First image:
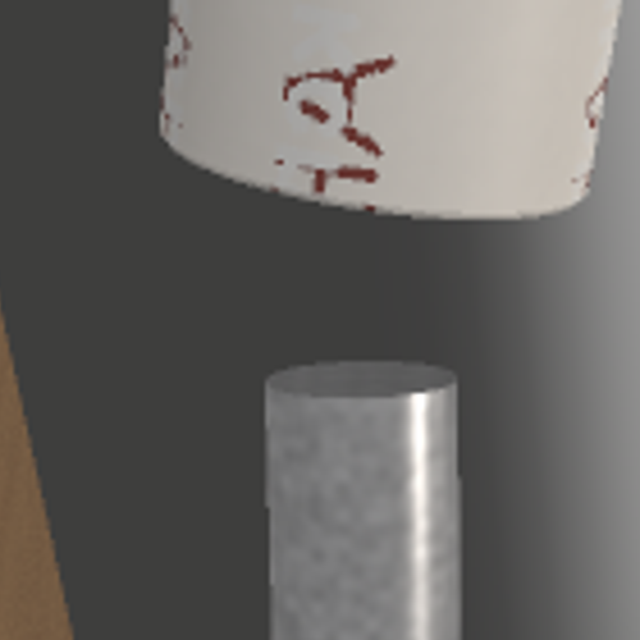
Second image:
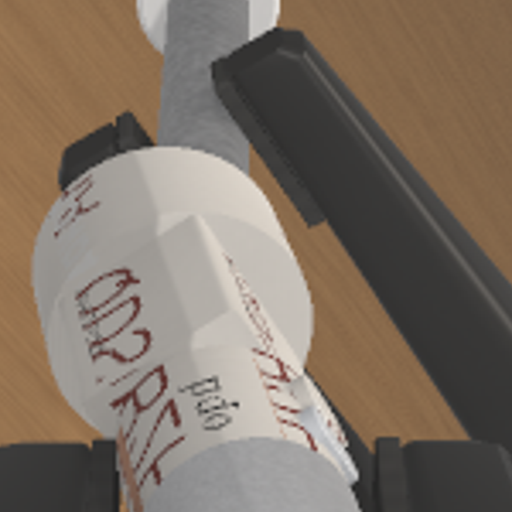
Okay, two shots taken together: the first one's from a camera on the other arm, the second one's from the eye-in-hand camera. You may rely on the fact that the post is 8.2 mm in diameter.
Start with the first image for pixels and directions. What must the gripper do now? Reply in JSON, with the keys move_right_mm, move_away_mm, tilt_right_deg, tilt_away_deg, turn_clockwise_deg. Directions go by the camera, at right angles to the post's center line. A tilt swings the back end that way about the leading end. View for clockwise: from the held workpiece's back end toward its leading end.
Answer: {"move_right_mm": -0.7, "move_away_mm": -6.5, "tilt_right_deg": -9, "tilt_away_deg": 5, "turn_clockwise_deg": 0}
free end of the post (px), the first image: [361, 379]
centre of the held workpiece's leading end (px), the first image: [373, 162]
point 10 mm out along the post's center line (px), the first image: [357, 132]
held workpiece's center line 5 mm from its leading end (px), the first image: [390, 42]
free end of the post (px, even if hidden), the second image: [197, 286]
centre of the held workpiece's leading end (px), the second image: [157, 264]
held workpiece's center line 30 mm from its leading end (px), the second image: [229, 478]
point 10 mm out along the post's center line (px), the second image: [195, 348]
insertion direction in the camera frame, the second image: [0.03, -0.58, 0.81]
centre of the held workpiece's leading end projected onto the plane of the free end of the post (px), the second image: [161, 216]
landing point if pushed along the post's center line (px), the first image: [376, 350]
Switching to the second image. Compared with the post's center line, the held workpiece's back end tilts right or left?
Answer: right
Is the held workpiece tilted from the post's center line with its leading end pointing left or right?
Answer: left
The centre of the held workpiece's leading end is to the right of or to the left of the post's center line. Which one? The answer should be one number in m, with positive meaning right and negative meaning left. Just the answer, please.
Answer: -0.0031
